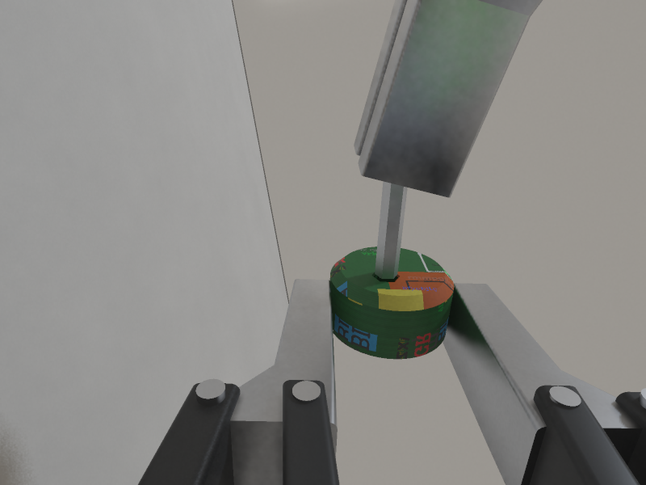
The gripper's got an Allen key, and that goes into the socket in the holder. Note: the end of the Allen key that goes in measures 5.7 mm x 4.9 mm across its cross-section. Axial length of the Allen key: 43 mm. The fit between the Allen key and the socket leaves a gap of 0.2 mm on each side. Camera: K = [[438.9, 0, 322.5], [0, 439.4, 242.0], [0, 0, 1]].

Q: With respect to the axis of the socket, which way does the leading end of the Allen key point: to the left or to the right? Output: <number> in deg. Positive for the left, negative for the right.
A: 0

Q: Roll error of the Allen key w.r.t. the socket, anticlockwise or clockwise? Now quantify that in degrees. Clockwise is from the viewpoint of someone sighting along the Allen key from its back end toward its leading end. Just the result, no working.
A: 0 degrees

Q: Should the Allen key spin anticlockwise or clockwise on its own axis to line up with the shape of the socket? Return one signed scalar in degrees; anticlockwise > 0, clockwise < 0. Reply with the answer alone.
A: 0

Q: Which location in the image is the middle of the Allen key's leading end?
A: (386, 275)

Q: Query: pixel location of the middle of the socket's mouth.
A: (385, 275)

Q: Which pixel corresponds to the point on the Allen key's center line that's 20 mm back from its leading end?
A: (393, 198)

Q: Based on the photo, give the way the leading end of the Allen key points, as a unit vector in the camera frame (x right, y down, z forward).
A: [-0.03, 0.91, 0.42]

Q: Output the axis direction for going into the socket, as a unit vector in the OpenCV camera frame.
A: [-0.03, 0.91, 0.42]

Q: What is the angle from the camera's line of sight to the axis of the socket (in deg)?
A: 62 degrees

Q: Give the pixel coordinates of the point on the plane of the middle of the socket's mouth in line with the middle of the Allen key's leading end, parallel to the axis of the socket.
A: (385, 275)
